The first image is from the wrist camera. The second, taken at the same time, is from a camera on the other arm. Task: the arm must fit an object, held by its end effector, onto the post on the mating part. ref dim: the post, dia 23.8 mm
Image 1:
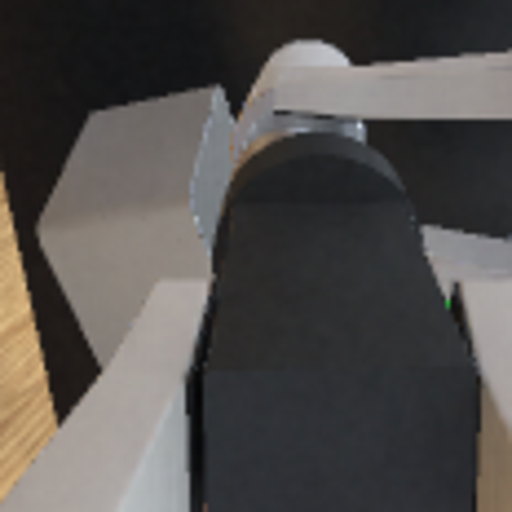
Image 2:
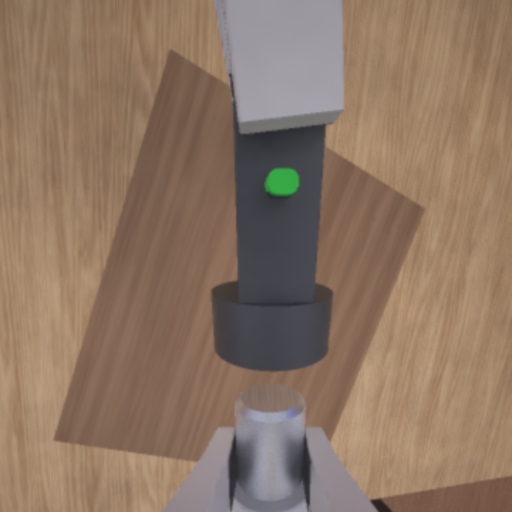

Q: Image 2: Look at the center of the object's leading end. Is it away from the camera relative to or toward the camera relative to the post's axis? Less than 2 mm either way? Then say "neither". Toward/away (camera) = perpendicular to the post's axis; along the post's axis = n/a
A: toward
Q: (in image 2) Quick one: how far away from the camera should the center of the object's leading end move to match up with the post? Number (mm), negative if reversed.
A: 5.4
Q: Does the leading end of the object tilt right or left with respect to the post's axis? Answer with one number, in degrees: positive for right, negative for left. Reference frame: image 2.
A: 0
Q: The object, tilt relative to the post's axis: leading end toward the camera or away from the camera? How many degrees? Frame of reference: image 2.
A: 3 degrees away
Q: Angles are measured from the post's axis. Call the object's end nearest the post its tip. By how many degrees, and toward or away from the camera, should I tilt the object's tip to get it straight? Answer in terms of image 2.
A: 3 degrees, toward the camera.
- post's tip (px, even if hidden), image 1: (290, 191)
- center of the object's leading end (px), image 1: (315, 225)
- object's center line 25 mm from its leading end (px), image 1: (321, 279)
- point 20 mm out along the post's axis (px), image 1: (284, 224)
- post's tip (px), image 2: (270, 396)
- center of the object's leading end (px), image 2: (271, 345)
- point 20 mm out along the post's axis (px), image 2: (270, 339)
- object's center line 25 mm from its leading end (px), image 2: (272, 258)
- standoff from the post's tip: 20.1 mm
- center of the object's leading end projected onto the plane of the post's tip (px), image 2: (270, 405)
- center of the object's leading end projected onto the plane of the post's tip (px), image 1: (318, 192)
